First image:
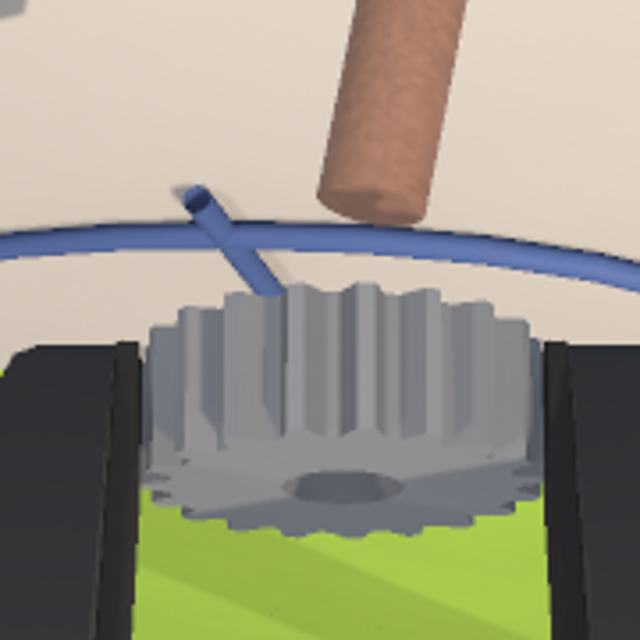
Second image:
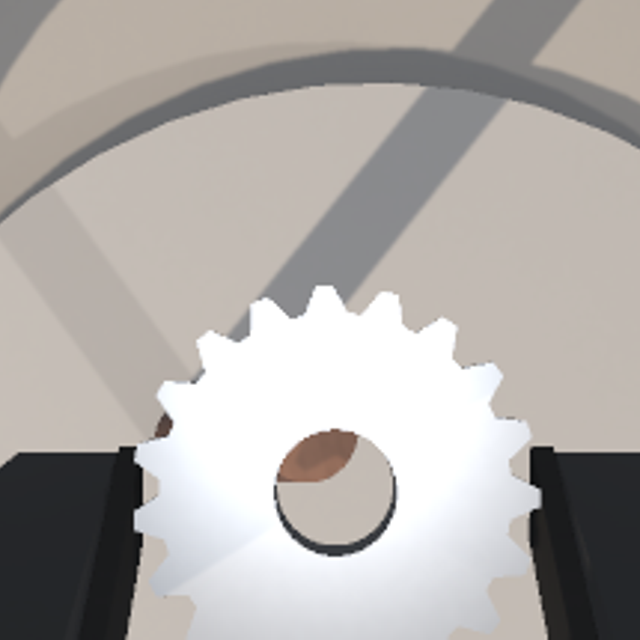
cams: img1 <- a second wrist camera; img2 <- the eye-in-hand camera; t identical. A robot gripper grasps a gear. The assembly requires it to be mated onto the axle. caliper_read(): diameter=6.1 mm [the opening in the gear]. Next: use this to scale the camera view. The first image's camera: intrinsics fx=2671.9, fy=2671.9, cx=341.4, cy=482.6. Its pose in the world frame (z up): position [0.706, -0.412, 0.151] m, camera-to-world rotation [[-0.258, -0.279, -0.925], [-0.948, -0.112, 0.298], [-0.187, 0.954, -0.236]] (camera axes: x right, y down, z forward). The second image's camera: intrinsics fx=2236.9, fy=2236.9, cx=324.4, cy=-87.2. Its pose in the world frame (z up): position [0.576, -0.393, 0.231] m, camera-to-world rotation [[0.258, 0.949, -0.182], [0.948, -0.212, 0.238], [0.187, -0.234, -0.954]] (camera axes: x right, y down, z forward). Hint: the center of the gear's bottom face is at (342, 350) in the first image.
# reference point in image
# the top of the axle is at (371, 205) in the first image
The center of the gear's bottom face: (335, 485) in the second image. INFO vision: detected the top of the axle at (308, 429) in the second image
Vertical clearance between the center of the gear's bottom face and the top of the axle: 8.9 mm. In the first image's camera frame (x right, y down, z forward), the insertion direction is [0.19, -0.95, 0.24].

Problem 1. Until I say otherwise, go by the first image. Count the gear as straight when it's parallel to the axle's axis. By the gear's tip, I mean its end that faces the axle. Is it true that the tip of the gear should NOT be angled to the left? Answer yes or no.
yes
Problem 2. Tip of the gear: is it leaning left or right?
Left.
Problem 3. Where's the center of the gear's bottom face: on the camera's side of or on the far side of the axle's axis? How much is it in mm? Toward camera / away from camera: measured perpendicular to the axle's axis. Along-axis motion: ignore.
2.9 mm to the camera's side
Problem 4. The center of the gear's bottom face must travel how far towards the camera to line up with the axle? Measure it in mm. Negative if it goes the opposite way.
-2.9
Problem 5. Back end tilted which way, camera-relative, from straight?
Toward the camera.
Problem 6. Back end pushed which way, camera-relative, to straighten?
Away from the camera.
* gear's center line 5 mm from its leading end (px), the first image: (342, 445)
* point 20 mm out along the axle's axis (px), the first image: (297, 574)
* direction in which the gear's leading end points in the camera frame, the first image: [0.00, -0.96, 0.28]
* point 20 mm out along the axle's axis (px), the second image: (383, 424)
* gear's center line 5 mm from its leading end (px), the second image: (335, 490)
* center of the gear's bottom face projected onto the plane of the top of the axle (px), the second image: (304, 483)
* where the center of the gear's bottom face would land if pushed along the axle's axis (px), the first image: (375, 186)
